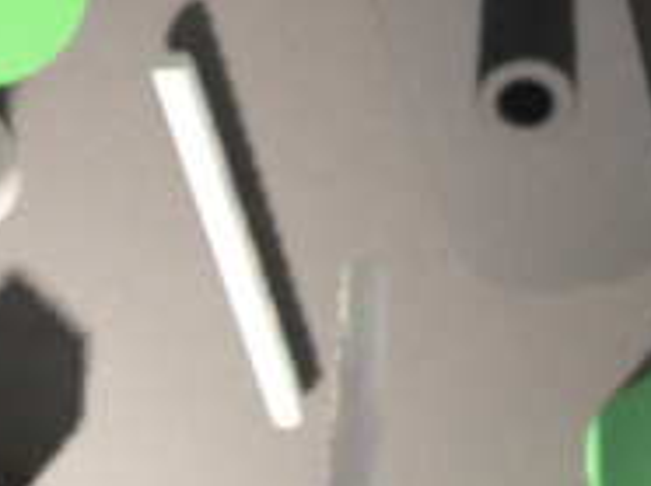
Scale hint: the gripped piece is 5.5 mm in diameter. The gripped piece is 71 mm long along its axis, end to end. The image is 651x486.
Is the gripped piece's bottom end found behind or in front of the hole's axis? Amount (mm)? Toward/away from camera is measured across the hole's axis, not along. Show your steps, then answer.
Tip at (365, 278), hole at (526, 103)
Gap along the axis ≈ 7.9 mm
Pushed straight in, it lands at (369, 240)
Its miss has a component of 147.2 px away from the viewer
Scale that way ≈ 6.38 px/mm
Offset = 147.2 / 6.38 = 23.1 mm
=> behind, 23.1 mm

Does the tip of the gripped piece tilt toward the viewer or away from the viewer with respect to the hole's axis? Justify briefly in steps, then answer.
If it were straight, the gripped piece would be seen about 40° from end-on
It's seen about 26° from end-on
Its tail end leans 40 - 26 = 14° toward the viewer, so its tip points away from the viewer
=> away

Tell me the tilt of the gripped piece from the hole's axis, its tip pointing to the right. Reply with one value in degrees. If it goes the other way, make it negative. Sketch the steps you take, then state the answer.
Tip at (365, 278)
30 mm back along its center line: (357, 394)
If it were straight, that would be at (344, 446)
The difference has a component of 11.3 px to the right
At about 8.82 px/mm, that's 11.3 / 8.82 = 1.3 mm
Its tail end leans asin(1.3 / 30) = 2° that way, so its tip points to the left
=> -2
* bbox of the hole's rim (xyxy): [497, 79, 554, 127]
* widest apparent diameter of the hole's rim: 58 px
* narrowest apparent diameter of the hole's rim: 47 px
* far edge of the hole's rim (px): (523, 127)
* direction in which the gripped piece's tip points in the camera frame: [0.04, -0.45, 0.89]
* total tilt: 14°
